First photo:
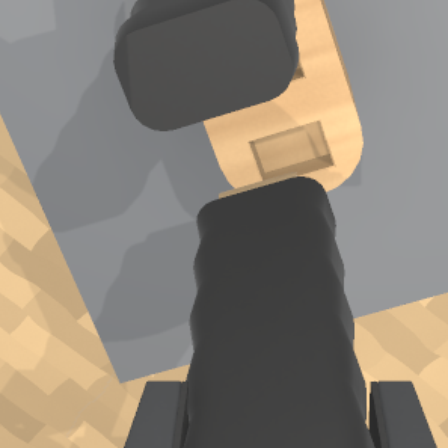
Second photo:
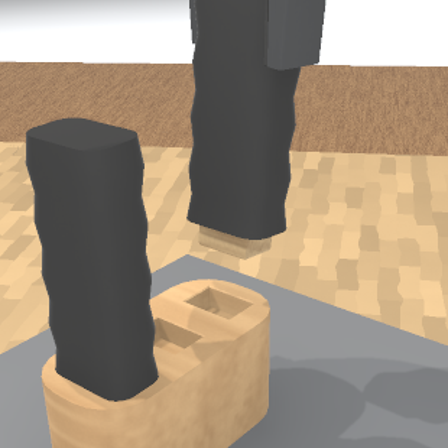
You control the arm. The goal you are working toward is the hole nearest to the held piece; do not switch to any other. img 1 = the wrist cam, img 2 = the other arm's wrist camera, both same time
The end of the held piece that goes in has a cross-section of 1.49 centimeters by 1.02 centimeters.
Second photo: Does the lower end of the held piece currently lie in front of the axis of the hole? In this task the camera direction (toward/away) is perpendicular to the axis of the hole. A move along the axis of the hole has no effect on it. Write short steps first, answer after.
The second photo: tip at (234, 247), hole at (218, 302)
The first photo: tip at (265, 202), hole at (291, 154)
Let g be the gap along the axis, d the offset away from the second photo's camera, and s the offset to the right in the second photo
s ≈ 4.2 mm
In the second photo it looks 13.5 mm out along the axis: 0.87 g + 0.49 d - 0.01 s = 13.5
In the first photo it looks -5.3 mm across the axis (right is positive): 0.81 d - 0.58 s = -5.3
Solving: g = 17.6 mm, d = -3.5 mm
Answer: yes

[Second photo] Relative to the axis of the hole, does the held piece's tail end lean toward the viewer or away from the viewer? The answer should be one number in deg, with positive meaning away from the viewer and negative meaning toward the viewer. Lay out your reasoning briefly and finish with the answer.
Tip at (234, 247)
50 mm back along its center line: (247, 37)
If it were straight, that would be at (232, 41)
The difference has a component of 4.6 px away from the viewer
At about 0.95 px/mm, that's 4.6 / 0.95 = 4.8 mm
Its tail end leans asin(4.8 / 50) = 6° that way, so its tip points toward the viewer
Answer: 6

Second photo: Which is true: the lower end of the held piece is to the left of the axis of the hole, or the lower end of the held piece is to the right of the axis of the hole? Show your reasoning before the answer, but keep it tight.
Tip at (234, 247), hole at (218, 302)
Gap along the axis ≈ 17.5 mm
Pushed straight in, it lands at (235, 308)
Its miss has a component of 16.0 px to the right
Scale that way ≈ 3.82 px/mm
Offset = 16.0 / 3.82 = 4.2 mm
Answer: right

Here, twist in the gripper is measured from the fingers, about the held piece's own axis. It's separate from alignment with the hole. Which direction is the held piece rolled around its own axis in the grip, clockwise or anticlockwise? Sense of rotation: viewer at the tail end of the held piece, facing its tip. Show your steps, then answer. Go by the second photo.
Across its tip, its midline runs from (212, 240) to (257, 255)
Square in the fingers, that would run from (219, 238) to (250, 256)
So it's rolled about 17° anticlockwise
Answer: anticlockwise

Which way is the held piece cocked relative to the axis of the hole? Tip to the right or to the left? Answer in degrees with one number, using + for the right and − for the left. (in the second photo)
-4

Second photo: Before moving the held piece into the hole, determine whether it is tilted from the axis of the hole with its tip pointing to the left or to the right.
left
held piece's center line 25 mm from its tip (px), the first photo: (270, 294)
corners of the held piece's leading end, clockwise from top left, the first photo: (221, 192), (294, 171), (308, 213), (237, 233)
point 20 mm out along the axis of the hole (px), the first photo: (293, 201)
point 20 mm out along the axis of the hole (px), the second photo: (217, 232)
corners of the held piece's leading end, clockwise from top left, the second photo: (200, 244), (224, 236), (268, 250), (244, 259)
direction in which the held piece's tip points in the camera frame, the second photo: [-0.04, 0.91, 0.41]
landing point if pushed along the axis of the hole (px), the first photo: (266, 161)

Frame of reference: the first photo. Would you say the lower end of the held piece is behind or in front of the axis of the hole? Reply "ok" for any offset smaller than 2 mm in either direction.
ok

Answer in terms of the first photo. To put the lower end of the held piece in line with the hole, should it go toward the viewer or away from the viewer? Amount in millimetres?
1.5 mm toward
